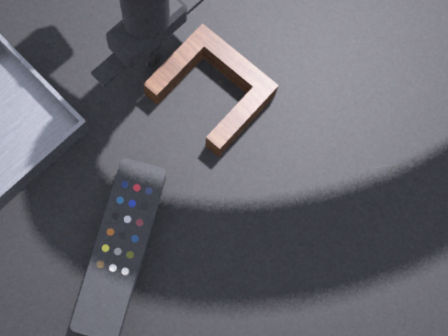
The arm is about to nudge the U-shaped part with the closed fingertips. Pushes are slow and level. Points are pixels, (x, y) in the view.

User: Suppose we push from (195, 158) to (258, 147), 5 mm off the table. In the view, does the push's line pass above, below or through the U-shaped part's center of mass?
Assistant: Below it

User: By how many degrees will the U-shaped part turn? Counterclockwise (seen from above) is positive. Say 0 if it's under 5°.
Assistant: 27
